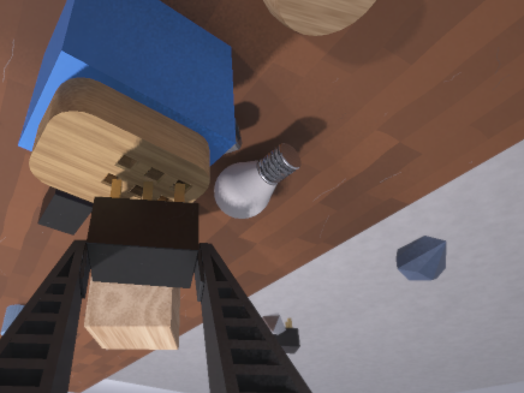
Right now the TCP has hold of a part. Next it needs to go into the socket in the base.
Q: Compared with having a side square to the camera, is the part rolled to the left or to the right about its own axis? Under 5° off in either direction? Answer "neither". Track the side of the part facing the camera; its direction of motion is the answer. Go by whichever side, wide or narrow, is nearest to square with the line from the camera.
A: neither
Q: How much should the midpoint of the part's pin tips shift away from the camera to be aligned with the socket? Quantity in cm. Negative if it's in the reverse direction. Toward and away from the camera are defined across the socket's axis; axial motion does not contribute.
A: -0.41
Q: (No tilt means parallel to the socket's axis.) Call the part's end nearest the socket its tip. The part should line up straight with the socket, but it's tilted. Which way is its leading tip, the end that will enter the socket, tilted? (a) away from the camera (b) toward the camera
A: a
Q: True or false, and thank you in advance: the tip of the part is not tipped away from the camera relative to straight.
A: False
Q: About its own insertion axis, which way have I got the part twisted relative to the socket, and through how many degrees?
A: Counterclockwise, through 30 degrees.
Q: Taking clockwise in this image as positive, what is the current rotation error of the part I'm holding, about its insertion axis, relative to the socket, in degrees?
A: -30°
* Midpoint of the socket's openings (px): [146, 184]
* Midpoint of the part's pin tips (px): [148, 195]
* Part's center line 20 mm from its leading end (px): [144, 235]
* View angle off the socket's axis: 51°
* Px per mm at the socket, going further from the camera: 1.6
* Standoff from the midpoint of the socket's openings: 0.22 cm
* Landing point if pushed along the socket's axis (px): [148, 191]
